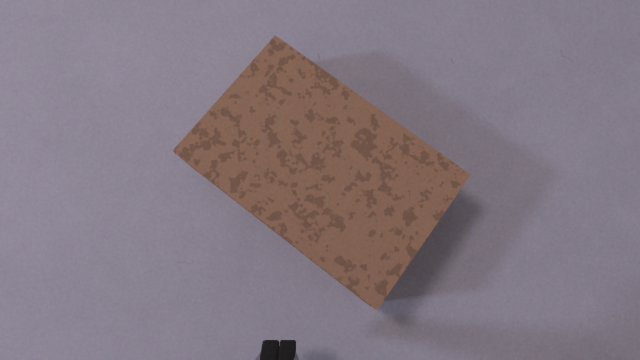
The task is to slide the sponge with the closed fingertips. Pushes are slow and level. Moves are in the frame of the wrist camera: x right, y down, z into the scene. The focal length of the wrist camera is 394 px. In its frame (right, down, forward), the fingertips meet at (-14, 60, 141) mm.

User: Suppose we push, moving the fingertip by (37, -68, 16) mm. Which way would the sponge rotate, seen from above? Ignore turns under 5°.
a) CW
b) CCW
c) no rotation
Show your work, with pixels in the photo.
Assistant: The push goes from (279, 348) to (376, 161).
In the photo, it goes mostly up.
The center of mass is at (321, 171). Projected to the push's height, it's at (322, 165).
The push's line passes right of the center of mass.
Pushing up, right of the center of mass, turns it counterclockwise.
Answer: b

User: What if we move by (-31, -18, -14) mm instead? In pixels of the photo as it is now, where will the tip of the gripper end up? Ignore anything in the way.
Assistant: (178, 312)

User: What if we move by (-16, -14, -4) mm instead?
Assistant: (233, 314)
